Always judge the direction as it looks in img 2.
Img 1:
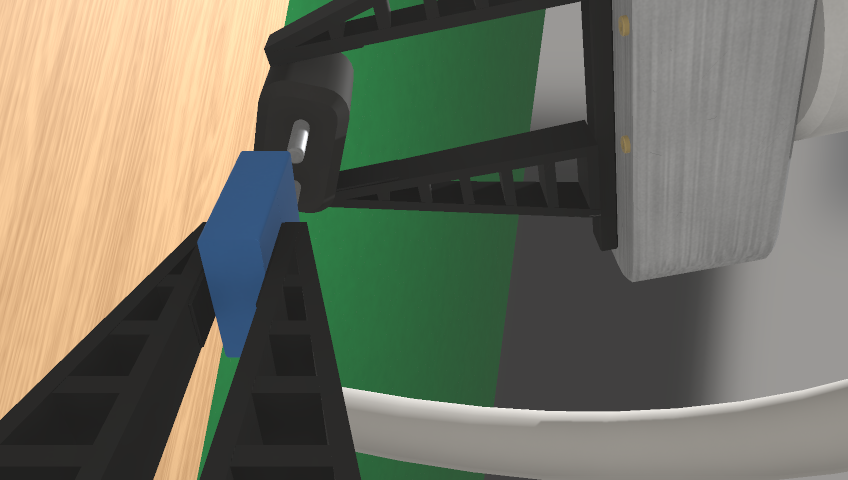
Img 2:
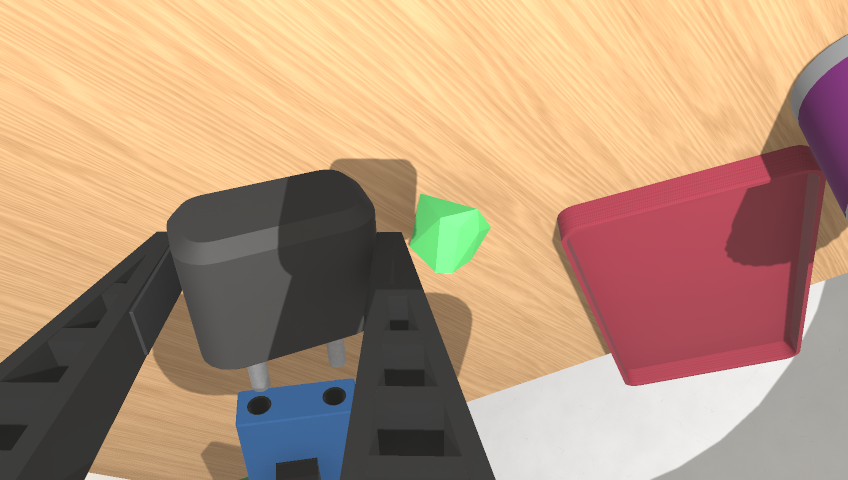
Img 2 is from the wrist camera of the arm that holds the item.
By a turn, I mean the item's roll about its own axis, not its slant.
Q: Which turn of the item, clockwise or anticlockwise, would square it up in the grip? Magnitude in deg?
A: 25 deg clockwise
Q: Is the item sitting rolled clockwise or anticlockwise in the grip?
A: anticlockwise
